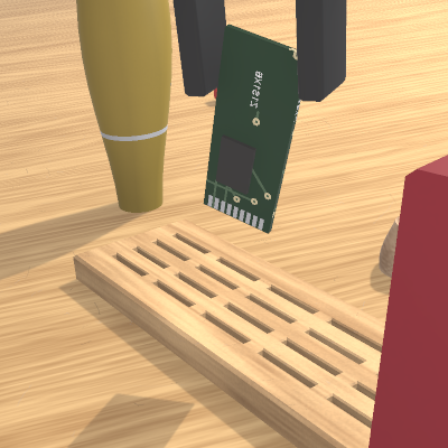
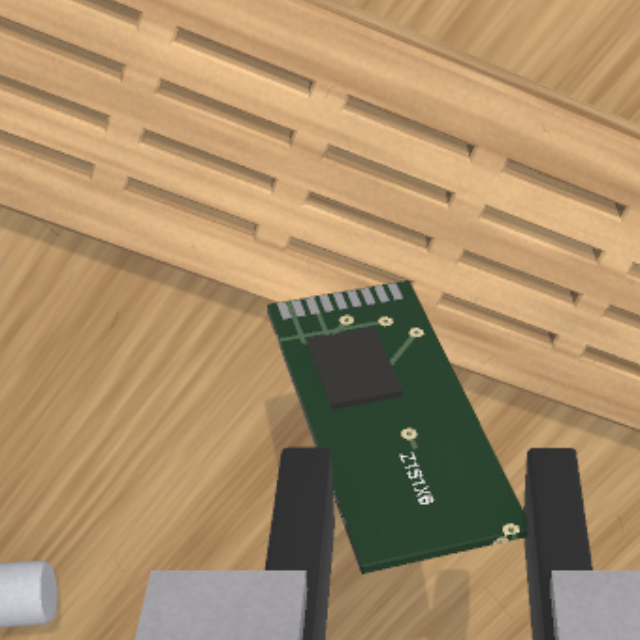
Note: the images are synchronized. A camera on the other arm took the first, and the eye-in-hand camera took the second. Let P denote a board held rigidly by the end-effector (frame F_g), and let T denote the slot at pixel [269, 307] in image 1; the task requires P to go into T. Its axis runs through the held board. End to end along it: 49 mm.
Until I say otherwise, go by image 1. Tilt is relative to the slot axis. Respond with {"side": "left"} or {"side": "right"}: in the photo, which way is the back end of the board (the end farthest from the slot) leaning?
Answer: {"side": "right"}
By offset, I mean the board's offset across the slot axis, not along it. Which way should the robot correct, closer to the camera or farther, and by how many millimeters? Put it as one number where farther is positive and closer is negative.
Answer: +1.6 mm
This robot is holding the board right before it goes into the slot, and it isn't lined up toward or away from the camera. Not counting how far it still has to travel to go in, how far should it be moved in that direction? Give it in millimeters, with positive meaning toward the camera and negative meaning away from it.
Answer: -1.6 mm
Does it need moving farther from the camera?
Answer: Yes.
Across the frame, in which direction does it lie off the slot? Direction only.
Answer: left
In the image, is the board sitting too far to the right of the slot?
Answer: No
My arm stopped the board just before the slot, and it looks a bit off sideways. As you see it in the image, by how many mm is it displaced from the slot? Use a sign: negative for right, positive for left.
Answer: +9.4 mm
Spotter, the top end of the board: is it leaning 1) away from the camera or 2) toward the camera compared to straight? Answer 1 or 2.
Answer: 2
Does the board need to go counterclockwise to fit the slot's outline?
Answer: No
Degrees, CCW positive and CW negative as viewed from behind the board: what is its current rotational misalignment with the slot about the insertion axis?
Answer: 23°
